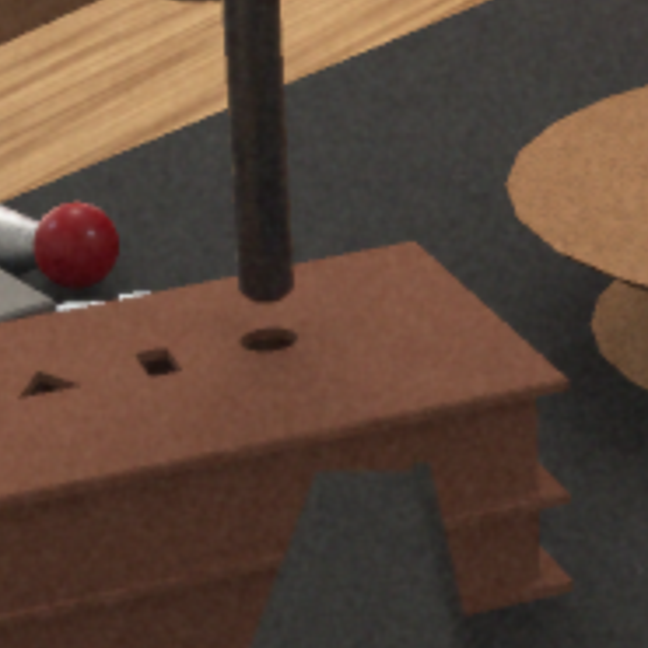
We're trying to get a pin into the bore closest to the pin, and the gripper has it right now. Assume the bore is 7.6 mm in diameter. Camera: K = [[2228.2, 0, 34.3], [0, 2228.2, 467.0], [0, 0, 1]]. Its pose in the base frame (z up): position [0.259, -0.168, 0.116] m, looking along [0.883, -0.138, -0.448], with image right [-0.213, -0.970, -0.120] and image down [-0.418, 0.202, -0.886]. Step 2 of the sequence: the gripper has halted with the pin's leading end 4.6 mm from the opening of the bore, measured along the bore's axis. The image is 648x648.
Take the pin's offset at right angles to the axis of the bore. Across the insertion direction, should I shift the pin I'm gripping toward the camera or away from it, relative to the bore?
I should shift it toward the camera.
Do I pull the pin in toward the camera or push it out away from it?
Pull it in toward the camera, 3.6 mm.
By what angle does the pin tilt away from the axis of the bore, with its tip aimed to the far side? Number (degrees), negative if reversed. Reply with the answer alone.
-1.8
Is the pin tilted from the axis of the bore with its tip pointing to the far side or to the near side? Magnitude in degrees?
near side, 1.8°
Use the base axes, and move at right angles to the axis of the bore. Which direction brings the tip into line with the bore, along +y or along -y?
+y
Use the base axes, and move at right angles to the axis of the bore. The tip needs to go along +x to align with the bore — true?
no
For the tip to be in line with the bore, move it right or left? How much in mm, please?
left, 0.2 mm
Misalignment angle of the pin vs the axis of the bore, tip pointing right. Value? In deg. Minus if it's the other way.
-1.4
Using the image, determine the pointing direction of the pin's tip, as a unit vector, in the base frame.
[-0.02, 0.03, -1.00]
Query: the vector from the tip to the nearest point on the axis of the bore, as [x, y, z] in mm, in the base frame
[-3.4, 1.2, 0.0]
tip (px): (266, 296)
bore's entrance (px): (268, 339)
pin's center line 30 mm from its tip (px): (254, 74)
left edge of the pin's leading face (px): (248, 297)
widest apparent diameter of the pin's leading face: 37 px
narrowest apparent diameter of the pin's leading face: 13 px
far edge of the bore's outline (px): (267, 328)
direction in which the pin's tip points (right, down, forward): [0.09, 0.90, 0.42]
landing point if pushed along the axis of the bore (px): (269, 328)
